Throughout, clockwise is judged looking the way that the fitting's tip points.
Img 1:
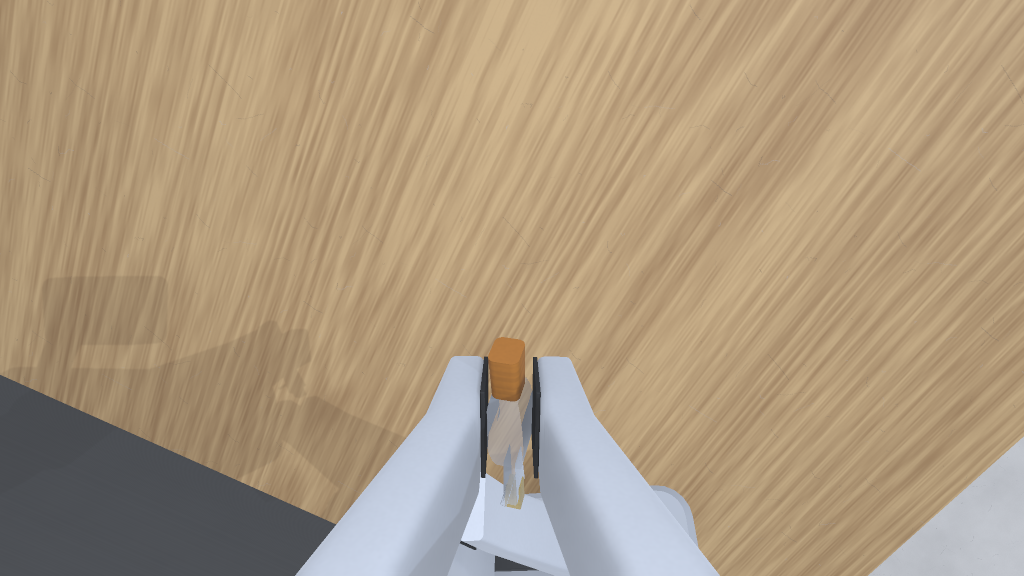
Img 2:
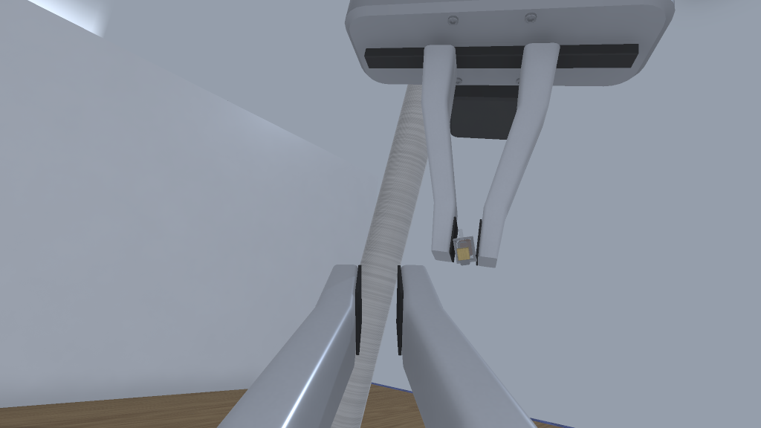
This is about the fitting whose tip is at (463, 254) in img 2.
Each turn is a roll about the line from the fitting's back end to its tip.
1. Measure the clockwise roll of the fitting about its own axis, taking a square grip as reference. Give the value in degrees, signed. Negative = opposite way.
15
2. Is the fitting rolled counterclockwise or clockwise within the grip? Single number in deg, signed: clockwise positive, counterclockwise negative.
15
